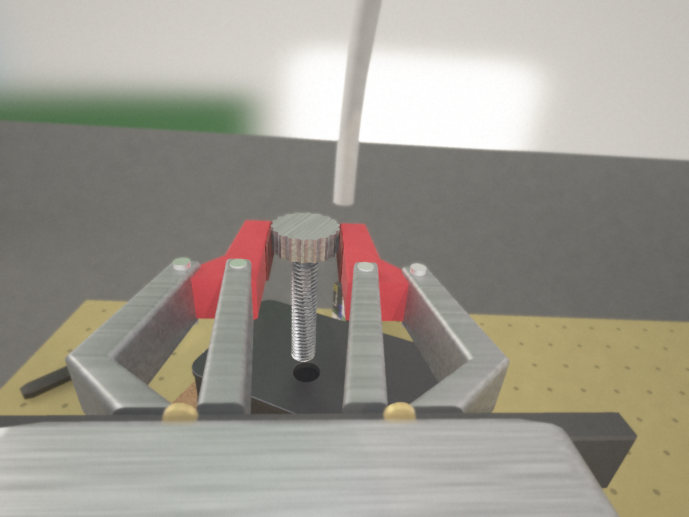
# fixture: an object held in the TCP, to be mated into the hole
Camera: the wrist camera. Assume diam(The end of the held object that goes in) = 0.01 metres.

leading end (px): (303, 354)
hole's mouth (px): (306, 372)
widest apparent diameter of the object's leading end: 23 px
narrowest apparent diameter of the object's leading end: 16 px
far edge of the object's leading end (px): (303, 346)
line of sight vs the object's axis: 48 degrees
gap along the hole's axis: 7.2 mm
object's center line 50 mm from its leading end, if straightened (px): (305, 247)
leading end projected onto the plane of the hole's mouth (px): (302, 367)

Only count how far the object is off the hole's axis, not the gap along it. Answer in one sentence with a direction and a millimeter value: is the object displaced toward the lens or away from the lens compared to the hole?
It is displaced 2.8 mm away from the lens.

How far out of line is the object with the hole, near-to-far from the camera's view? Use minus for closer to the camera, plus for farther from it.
+2.8 mm
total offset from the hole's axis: 3.2 mm
